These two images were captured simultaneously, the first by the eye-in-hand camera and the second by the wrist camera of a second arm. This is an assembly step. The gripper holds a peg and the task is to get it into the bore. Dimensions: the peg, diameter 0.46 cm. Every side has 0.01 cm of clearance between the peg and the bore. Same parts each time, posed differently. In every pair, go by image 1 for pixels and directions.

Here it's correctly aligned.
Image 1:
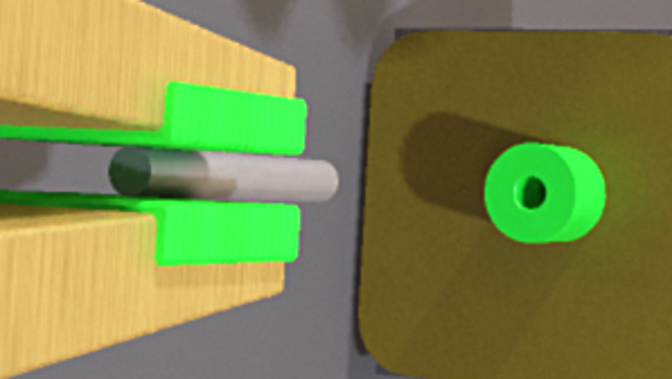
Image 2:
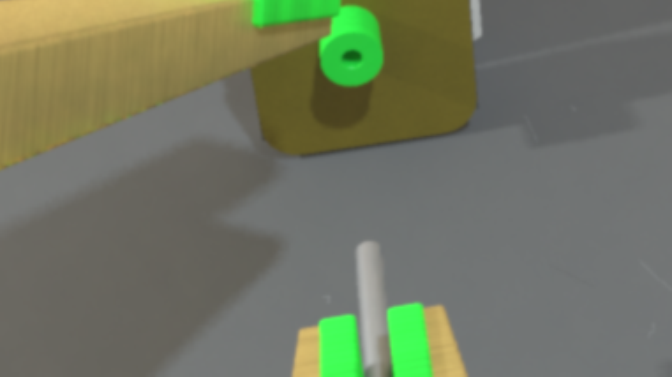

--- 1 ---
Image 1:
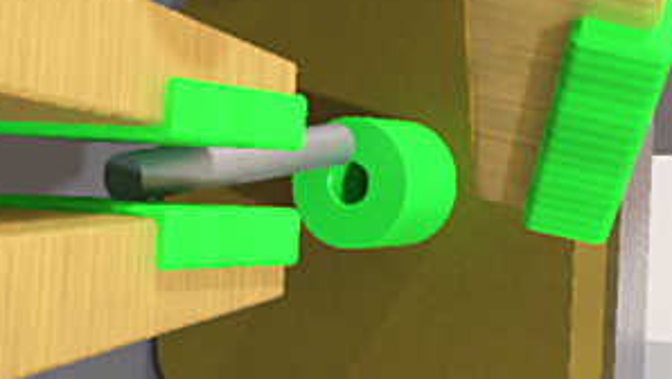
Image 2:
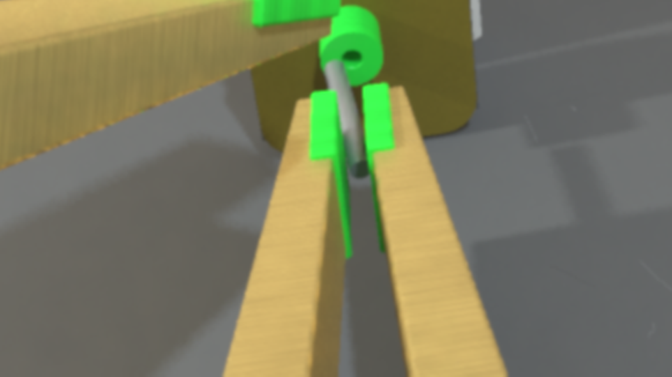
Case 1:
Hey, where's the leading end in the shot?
[336, 144]

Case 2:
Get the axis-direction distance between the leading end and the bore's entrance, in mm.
1.9
